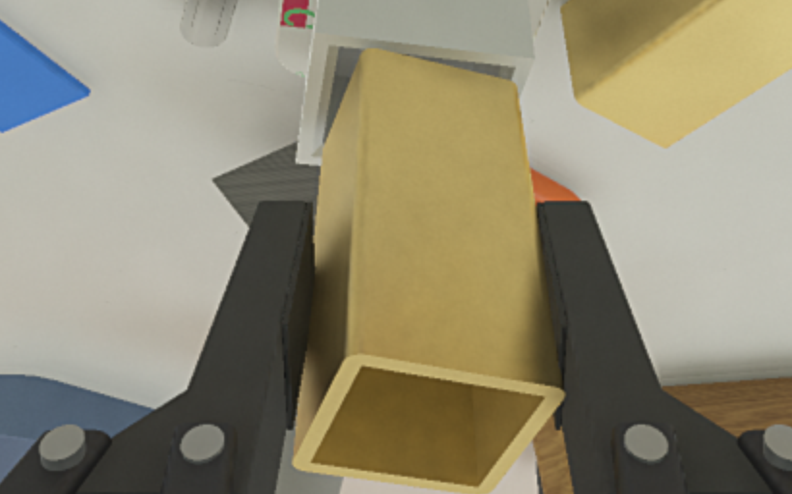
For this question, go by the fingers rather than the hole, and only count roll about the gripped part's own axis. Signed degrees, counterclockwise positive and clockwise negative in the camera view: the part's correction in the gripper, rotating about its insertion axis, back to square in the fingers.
19°
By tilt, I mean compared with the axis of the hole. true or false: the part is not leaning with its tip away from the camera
false
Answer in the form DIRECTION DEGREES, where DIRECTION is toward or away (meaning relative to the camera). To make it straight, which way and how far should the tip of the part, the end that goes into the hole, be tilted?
toward 7
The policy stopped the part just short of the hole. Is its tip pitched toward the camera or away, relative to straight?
Its tip is pitched away from the camera.
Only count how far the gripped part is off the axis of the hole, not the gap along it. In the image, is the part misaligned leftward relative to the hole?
No
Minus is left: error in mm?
1.9 mm
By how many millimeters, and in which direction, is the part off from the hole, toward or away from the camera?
2.3 mm toward the camera
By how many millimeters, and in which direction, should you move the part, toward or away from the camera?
2.3 mm away from the camera
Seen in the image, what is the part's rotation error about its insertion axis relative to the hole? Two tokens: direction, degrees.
clockwise 9
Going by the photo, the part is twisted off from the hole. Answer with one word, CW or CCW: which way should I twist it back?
CCW
